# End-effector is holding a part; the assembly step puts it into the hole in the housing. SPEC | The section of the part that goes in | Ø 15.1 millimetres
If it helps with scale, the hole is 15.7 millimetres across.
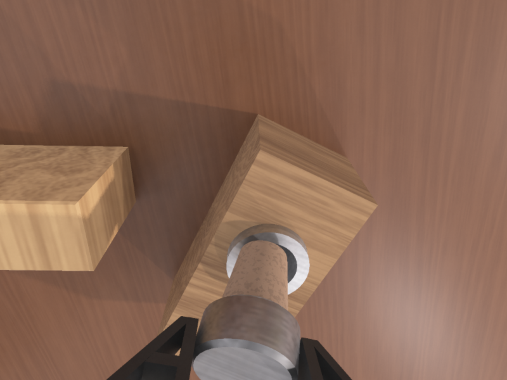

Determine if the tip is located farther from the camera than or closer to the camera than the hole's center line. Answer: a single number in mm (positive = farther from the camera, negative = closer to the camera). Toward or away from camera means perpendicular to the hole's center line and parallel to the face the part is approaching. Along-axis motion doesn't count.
-4.4

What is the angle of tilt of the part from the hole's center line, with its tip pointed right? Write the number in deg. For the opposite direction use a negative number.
10

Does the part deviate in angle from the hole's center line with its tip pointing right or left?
right

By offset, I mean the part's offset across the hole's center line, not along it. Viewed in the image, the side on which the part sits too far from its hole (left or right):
Left

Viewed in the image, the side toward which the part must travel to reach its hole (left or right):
Right

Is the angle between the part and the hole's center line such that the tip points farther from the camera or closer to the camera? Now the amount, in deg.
10 degrees closer

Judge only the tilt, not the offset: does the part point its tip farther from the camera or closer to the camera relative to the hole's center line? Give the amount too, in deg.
10 degrees closer
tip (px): [263, 257]
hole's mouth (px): [267, 267]
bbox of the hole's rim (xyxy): [238, 243, 297, 290]
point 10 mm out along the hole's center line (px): [269, 293]
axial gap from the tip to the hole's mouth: 1.6 mm
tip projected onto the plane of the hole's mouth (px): [262, 254]
